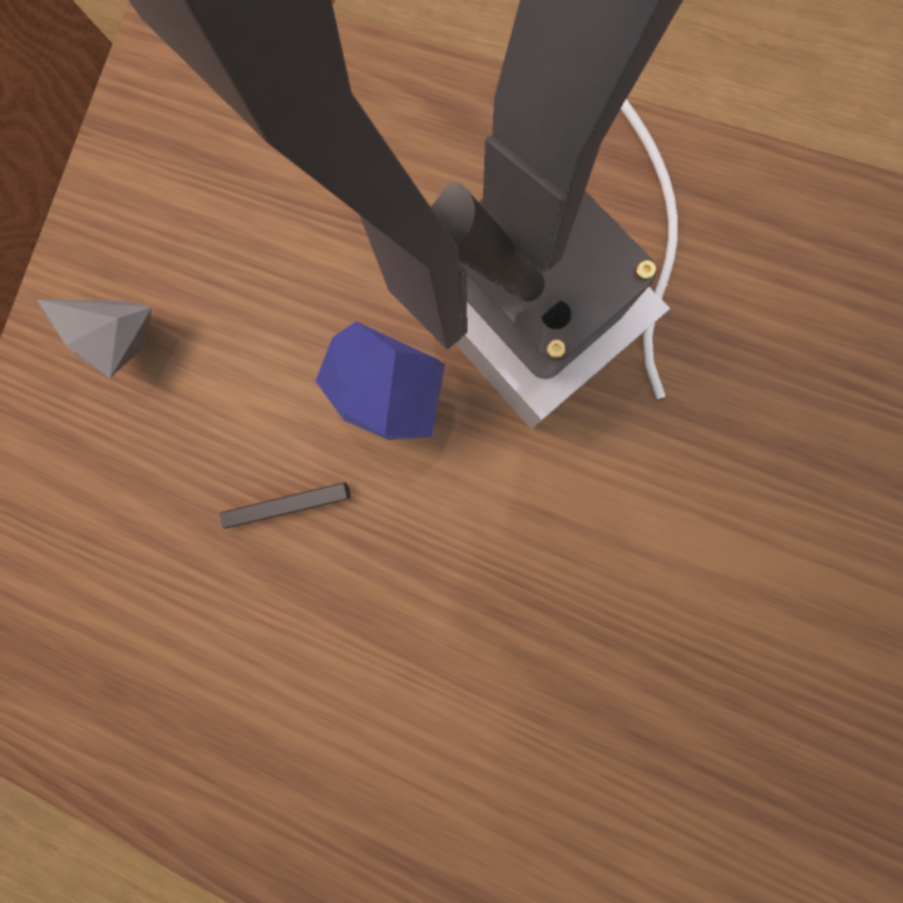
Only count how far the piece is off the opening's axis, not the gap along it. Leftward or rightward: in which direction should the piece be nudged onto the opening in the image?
Rightward
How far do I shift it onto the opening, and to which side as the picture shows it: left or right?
12.9 mm to the right
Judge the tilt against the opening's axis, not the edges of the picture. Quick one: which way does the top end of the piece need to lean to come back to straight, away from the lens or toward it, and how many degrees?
Away from the lens, 17.5°
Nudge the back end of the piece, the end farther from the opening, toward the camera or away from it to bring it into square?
Away from it
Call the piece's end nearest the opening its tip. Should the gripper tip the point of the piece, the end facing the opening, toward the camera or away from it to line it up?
Toward the camera
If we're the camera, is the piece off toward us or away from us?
away from us
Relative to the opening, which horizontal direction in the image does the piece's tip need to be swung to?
Left
